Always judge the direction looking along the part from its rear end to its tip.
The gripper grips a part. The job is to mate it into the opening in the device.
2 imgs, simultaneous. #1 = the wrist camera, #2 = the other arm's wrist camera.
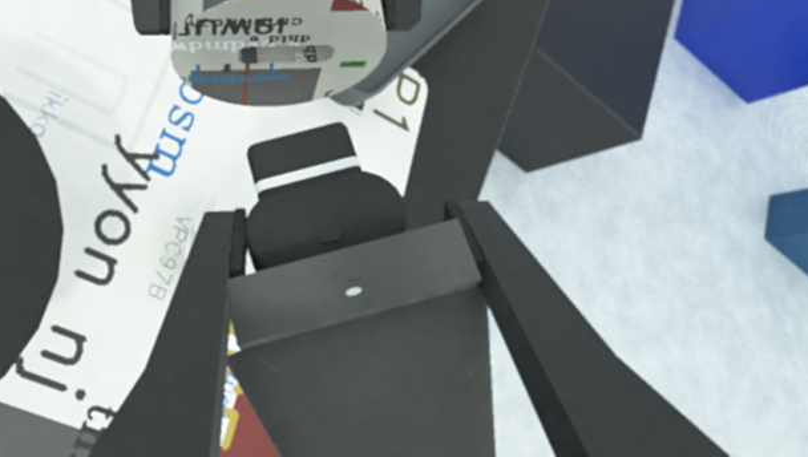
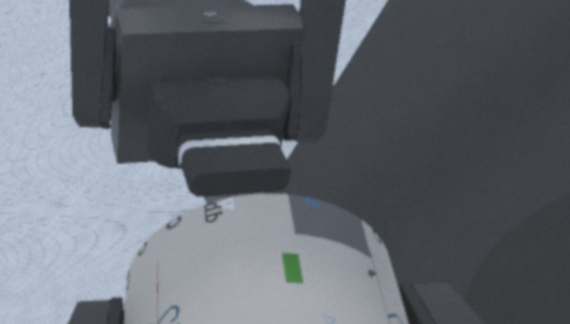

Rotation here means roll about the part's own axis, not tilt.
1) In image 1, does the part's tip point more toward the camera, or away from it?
away
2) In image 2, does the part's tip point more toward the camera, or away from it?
toward
